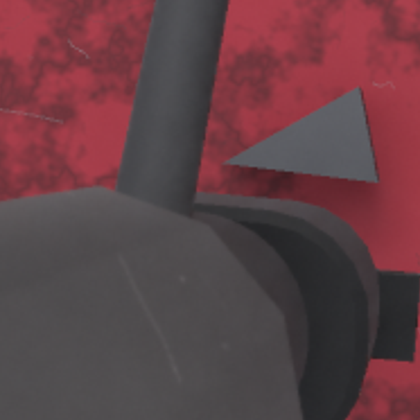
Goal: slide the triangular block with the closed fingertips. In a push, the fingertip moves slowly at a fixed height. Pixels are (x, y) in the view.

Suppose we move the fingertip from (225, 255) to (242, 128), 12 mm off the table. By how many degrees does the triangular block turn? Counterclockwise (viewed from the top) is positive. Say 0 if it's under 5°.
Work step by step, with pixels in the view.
In the view, it goes mostly up.
The center of mass is at (322, 144).
The push's line passes left of the center of mass.
Pushing up, left of the center of mass, turns it clockwise.
Answer: -35
